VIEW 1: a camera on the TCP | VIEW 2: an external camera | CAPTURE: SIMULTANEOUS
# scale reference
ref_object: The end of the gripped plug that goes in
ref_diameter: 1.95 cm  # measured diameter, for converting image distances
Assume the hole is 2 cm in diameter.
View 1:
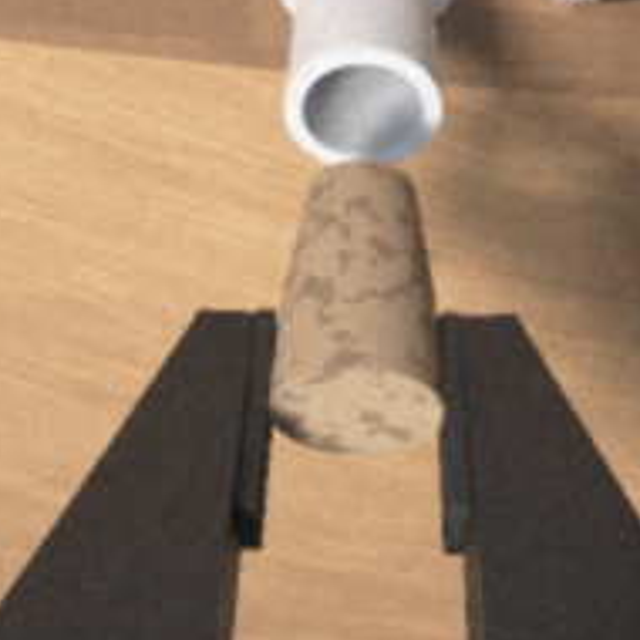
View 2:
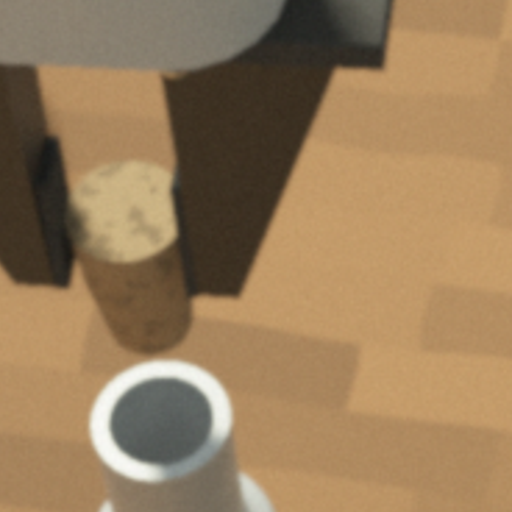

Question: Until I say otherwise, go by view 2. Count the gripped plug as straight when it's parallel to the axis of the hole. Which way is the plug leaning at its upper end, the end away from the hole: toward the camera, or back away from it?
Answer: Toward the camera

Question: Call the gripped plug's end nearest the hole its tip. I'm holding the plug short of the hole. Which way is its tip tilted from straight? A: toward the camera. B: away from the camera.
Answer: B

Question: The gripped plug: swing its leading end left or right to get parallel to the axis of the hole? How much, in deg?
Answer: Left, 1°

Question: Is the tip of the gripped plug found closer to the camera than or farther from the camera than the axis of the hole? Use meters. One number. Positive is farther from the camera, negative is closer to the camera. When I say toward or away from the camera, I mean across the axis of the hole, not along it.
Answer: 0.0051

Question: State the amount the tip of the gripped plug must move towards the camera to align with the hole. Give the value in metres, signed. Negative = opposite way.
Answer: 0.0051
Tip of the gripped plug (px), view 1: (362,197)
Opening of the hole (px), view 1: (362,112)
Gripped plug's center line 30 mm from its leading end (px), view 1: (356,375)
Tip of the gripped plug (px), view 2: (151,319)
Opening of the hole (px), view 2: (160,420)
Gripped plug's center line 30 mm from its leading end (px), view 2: (129,228)
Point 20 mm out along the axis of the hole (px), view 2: (149,360)
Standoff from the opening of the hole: 0.0254 m
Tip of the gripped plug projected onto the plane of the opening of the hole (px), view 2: (166,395)
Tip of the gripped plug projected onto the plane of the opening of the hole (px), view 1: (364,86)

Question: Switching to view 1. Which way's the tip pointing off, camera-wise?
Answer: Toward the camera.
